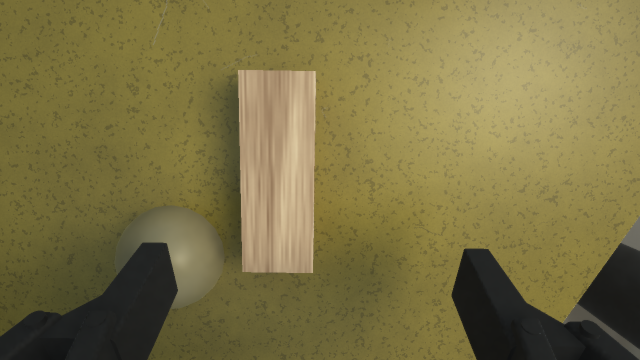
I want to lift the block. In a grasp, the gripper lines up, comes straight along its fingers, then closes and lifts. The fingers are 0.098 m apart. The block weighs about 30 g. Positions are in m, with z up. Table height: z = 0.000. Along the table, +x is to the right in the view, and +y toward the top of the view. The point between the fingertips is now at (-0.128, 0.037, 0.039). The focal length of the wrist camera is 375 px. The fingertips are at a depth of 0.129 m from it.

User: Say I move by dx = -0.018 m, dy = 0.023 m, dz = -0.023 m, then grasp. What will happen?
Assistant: It's held firmly, and lifts cleanly.

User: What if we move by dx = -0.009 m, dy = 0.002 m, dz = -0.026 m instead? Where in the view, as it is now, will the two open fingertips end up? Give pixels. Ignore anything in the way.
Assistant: (173, 237) and (411, 241)

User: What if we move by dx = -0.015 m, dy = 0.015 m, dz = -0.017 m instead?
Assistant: (147, 212) and (403, 217)
